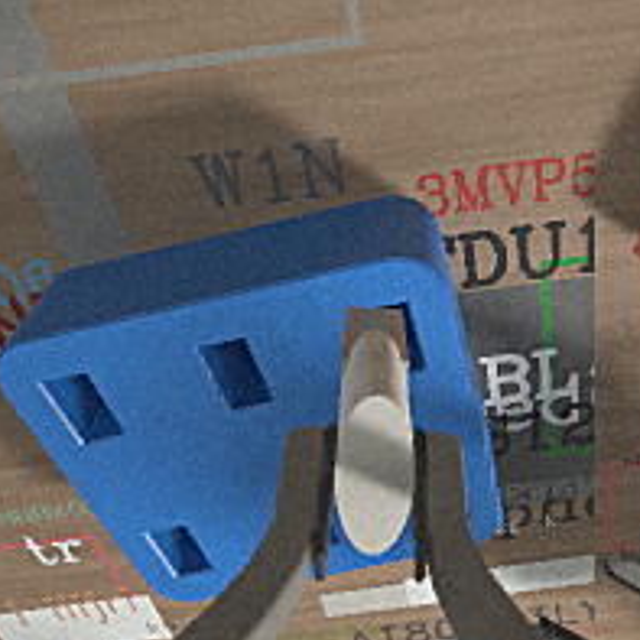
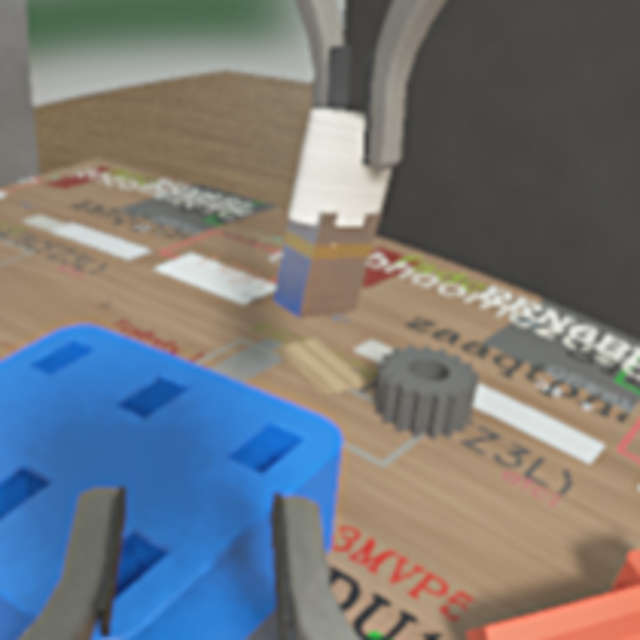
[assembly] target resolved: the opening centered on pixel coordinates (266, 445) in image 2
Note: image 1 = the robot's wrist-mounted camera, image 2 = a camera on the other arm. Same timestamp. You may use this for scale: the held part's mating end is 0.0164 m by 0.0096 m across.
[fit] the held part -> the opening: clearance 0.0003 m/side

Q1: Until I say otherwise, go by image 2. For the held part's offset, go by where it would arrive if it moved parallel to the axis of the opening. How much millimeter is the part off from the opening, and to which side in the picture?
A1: 9.3 mm to the right

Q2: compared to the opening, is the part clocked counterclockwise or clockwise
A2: clockwise

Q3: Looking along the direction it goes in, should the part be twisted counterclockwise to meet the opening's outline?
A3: Yes.

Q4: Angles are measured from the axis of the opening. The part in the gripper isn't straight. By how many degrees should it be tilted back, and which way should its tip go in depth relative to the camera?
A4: 5.0°, tip away from the camera

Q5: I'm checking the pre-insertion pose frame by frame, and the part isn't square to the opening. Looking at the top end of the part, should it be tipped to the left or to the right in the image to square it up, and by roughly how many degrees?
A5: To the left, about 8.4°

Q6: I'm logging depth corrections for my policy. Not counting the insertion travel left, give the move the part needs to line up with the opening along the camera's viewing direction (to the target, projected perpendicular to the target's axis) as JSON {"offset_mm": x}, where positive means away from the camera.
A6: {"offset_mm": -12.9}

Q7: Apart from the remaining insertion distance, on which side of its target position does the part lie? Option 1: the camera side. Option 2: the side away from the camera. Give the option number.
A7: 2

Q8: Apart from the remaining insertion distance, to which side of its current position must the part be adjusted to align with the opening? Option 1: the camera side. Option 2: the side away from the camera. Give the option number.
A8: 1
